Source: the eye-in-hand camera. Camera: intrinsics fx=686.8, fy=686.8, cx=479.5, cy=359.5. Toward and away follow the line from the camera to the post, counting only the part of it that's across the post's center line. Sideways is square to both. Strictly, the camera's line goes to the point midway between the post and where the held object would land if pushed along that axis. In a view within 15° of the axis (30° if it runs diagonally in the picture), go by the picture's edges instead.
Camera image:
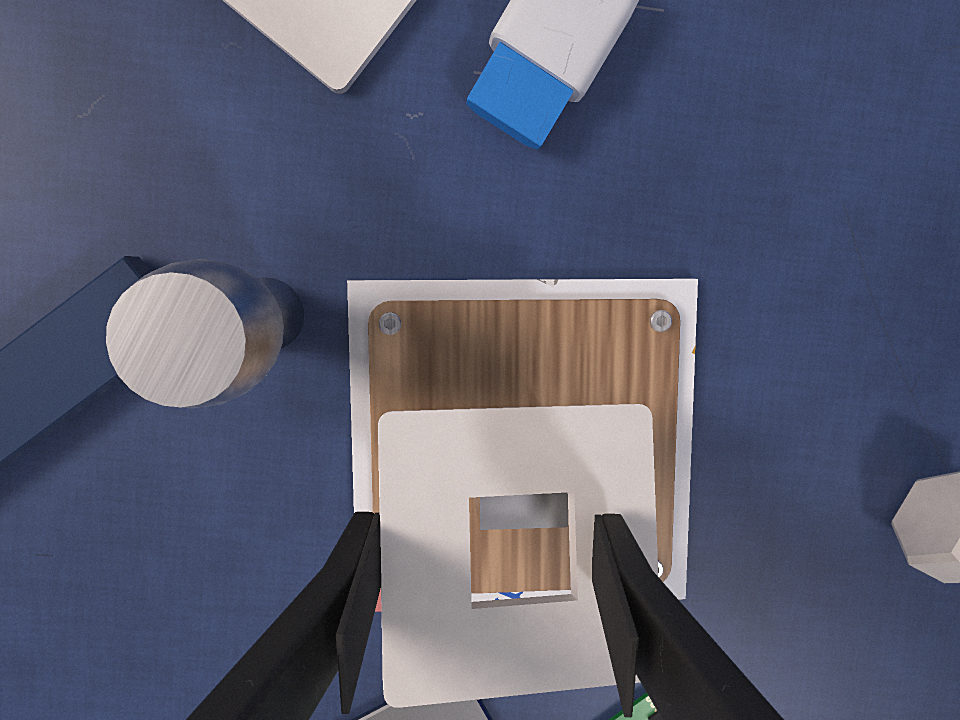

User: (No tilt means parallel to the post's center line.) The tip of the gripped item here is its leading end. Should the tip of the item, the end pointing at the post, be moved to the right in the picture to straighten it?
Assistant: Yes
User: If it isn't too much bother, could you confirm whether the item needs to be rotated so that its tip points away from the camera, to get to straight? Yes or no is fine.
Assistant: No
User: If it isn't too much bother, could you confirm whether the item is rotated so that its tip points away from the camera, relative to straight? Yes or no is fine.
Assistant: Yes
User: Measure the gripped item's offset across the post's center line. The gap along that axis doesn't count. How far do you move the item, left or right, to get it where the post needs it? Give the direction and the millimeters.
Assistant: 5.4 mm right
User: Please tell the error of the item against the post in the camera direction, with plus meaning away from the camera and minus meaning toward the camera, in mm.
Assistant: +7.5 mm
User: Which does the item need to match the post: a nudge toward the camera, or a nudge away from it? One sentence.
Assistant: It needs a nudge toward the camera.
